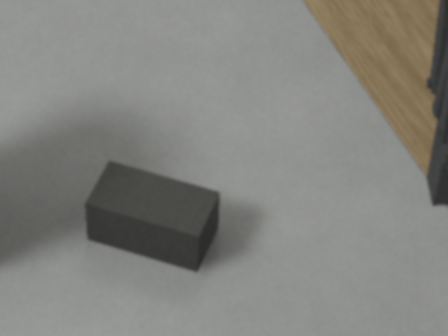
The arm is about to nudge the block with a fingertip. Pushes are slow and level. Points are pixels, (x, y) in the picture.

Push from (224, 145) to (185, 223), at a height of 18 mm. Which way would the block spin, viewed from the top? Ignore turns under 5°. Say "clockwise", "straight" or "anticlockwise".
clockwise
